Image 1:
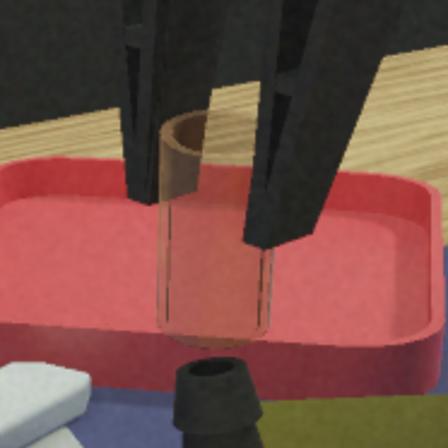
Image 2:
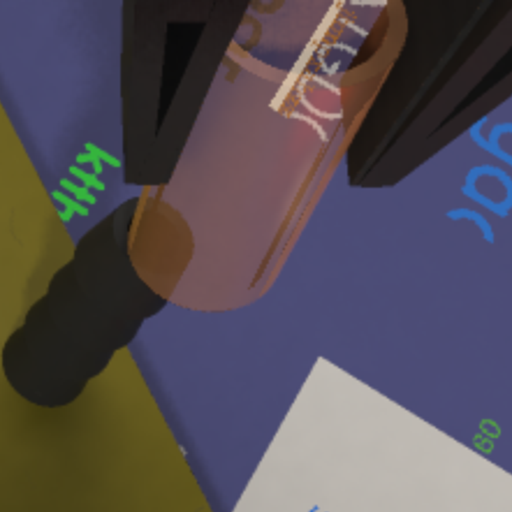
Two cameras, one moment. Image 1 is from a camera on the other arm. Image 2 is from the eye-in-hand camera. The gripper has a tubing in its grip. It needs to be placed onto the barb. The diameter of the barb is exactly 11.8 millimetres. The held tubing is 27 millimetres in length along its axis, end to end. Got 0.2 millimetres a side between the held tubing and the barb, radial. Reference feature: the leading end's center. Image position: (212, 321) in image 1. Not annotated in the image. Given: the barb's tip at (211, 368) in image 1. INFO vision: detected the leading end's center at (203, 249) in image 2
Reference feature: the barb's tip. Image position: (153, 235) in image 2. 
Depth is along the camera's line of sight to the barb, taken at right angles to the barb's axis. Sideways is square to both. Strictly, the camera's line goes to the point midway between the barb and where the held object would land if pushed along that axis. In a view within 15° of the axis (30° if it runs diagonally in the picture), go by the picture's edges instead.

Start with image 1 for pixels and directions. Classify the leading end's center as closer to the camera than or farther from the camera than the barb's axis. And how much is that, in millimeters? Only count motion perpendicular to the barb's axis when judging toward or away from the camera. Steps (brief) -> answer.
Image 1: leading end at (212, 321), barb at (211, 368)
Image 2: leading end at (203, 249), barb at (153, 235)
Let g be the gap along the axis, d the offset away from image 1's camera, and s the offset to the right in image 1
s ≈ 1.0 mm
In image 1 it looks 6.1 mm out along the axis: 0.95 g + 0.31 d = 6.1
In image 2 it looks 4.7 mm across the axis (right is positive): 0.98 d - 0.21 s = 4.7
Solving: g = 4.8 mm, d = 5.0 mm
Answer: farther, 5.0 mm

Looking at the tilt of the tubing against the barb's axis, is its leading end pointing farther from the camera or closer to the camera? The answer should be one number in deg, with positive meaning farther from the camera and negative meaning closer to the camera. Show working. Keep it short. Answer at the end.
If it were straight, the tubing would be seen about 73° from end-on
It's seen about 61° from end-on
Its rear end leans 73 - 61 = 12° closer to the camera, so its leading end points farther from the camera
Answer: +12

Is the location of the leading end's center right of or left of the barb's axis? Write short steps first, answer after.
Leading end at (212, 321), barb at (211, 368)
Gap along the axis ≈ 4.8 mm
Pushed straight on, it lands at (217, 355)
Its miss has a component of 7.7 px right
Scale that way ≈ 7.75 px/mm
Offset = 7.7 / 7.75 = 1.0 mm
Answer: right

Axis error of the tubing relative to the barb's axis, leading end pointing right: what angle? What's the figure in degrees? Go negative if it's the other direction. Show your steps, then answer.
Leading end at (212, 321)
20 mm back along its center line: (219, 182)
If it were straight, that would be at (193, 172)
The difference has a component of 24.0 px right
At about 8.01 px/mm, that's 24.0 / 8.01 = 3.0 mm
Its rear end leans asin(3.0 / 20) = 9° that way, so its leading end points left
Answer: -9

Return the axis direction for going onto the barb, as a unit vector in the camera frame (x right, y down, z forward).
[0.16, 0.94, 0.31]

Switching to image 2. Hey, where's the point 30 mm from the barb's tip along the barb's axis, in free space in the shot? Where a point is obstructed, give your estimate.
(348, 2)

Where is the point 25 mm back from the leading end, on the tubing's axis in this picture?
(296, 31)

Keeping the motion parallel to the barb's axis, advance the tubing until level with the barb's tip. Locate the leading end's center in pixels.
(178, 276)

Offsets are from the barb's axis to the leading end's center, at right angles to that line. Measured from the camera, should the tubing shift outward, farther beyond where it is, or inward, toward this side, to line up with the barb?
Outward

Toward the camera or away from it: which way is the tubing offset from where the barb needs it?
Toward
